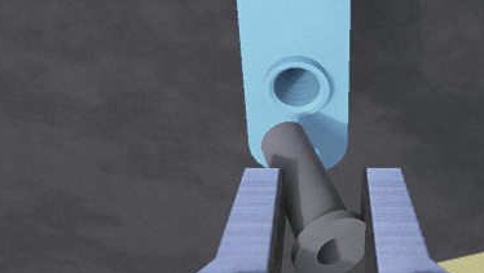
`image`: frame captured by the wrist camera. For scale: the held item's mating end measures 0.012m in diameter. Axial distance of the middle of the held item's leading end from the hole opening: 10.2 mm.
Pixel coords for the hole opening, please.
(296, 90)
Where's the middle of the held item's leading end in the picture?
(283, 140)
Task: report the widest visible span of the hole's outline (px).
47
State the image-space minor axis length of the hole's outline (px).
39
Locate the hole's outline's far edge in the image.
(294, 109)
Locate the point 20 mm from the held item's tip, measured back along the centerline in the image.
(310, 199)
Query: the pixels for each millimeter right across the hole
3.7
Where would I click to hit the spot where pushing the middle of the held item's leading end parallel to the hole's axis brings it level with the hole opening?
(286, 115)
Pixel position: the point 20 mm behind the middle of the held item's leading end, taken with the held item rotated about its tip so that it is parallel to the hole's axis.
(276, 205)
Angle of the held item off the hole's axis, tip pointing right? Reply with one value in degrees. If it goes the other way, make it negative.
-21.6
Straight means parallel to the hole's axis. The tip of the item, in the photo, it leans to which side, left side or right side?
left
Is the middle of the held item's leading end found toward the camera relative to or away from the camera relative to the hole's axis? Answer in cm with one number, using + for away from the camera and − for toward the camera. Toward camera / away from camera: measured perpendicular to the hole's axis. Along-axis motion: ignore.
+0.88
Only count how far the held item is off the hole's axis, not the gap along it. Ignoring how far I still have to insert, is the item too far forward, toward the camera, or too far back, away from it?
It's too far back.
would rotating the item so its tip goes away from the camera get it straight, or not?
no
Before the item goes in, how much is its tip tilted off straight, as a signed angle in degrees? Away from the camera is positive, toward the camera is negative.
+3.0°
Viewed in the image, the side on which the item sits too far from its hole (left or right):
Left
